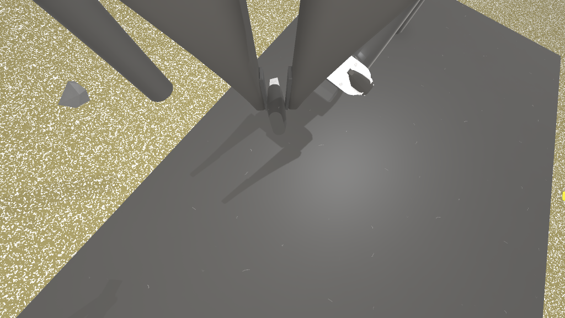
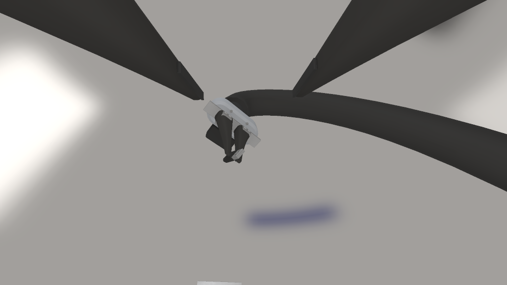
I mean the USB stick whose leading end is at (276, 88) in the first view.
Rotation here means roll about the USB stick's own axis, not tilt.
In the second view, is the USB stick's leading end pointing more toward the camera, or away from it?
Toward
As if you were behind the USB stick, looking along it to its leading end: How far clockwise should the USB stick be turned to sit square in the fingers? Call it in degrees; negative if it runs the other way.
12.5
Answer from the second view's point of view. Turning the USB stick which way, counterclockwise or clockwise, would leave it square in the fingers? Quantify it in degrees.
12.5° counterclockwise
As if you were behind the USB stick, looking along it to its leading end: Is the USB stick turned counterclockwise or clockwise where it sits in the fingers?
Counterclockwise
